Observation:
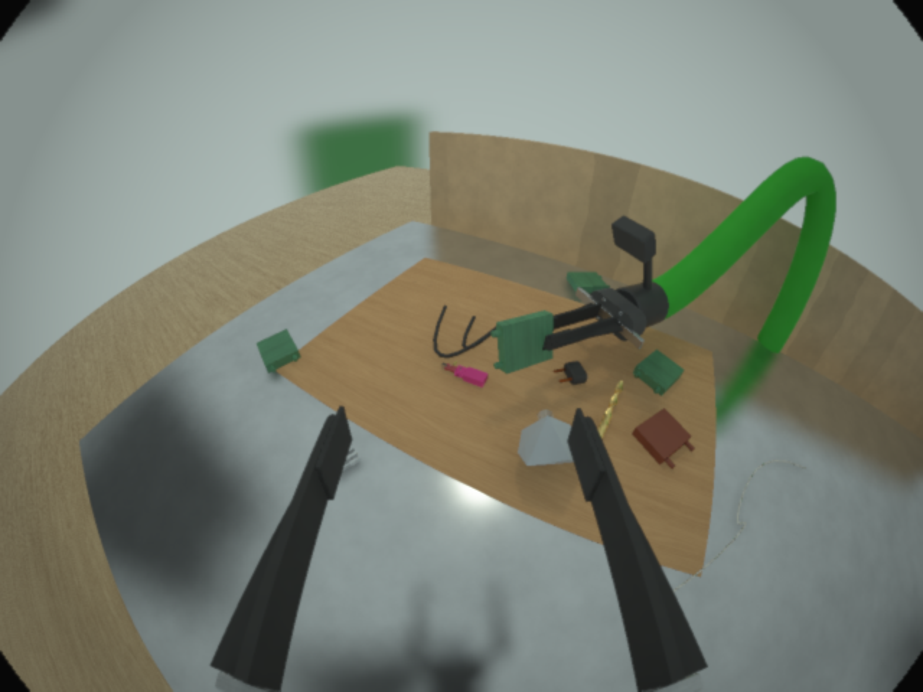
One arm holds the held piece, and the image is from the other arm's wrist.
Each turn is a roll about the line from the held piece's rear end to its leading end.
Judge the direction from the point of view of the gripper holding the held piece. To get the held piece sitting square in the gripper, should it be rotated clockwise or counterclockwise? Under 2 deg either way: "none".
counterclockwise
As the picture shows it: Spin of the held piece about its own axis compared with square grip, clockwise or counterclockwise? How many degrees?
20 deg counterclockwise
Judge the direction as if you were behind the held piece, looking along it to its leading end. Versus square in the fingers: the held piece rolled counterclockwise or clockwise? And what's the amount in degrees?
20 deg clockwise
